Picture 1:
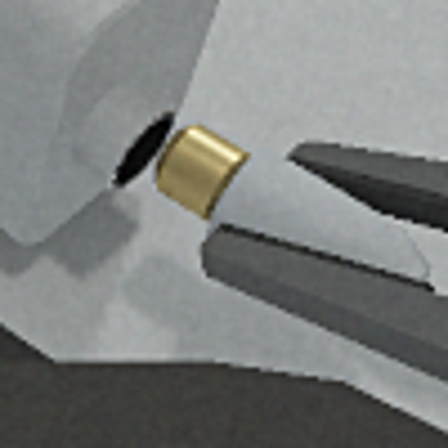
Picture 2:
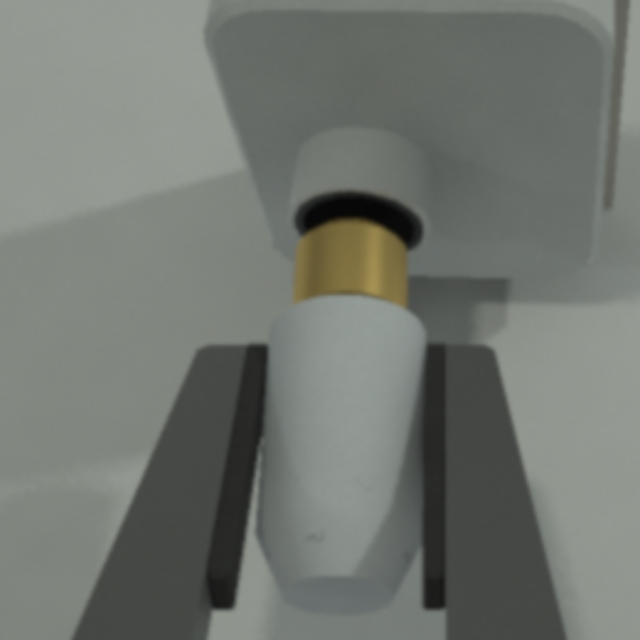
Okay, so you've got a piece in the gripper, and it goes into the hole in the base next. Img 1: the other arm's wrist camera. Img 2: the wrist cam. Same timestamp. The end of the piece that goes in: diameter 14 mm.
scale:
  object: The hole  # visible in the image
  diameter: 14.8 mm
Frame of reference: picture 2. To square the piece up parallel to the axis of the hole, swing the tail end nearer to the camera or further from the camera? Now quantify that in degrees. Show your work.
Tip at [352, 241]
30 mm back along its center line: [343, 456]
If it were straight, that would be at [327, 462]
The difference has a component of 6.9 px nearer to the camera
At about 3.2 px/mm, that's 6.9 / 3.2 = 2.2 mm
Its tail end leans asin(2.2 / 30) = 4° that way, so its tip points further from the camera
Answer: Further, 4°
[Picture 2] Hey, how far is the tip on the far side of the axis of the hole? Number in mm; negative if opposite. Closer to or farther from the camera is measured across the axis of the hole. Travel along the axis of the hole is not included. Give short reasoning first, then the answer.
Picture 2: tip at [352, 241], hole at [358, 227]
Picture 1: tip at [169, 151], hole at [143, 150]
Let g be the gap along the axis, d the offset away from picture 2's camera, and s the offset to the right in picture 2
s ≈ -0.6 mm
In picture 2 it looks 1.9 mm out along the axis: 0.86 g + 0.52 d = 1.9
In picture 1 it looks -2.6 mm across the axis (down is positive): 0.74 d - 0.67 s = -2.6
Solving: g = 4.7 mm, d = -4.1 mm
Answer: -4.1
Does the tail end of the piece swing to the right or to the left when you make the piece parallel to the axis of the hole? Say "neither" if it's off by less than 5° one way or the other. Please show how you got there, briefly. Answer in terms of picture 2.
Tip at [352, 241]
30 mm back along its center line: [343, 456]
If it were straight, that would be at [327, 462]
The difference has a component of 15.5 px to the right
At about 8.66 px/mm, that's 15.5 / 8.66 = 1.8 mm
Its tail end leans asin(1.8 / 30) = 3° that way, so its tip points to the left
Answer: neither
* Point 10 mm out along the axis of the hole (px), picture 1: [187, 184]
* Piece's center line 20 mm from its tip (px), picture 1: [268, 212]
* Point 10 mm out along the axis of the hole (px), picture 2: [351, 293]
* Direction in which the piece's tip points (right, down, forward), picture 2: [0.00, -0.85, 0.52]
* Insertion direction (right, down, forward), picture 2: [0.07, -0.88, 0.47]
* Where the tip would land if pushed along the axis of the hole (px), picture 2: [355, 210]
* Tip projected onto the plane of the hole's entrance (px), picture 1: [148, 136]
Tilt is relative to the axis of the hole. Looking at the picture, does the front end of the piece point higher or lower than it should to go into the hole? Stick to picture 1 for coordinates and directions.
lower
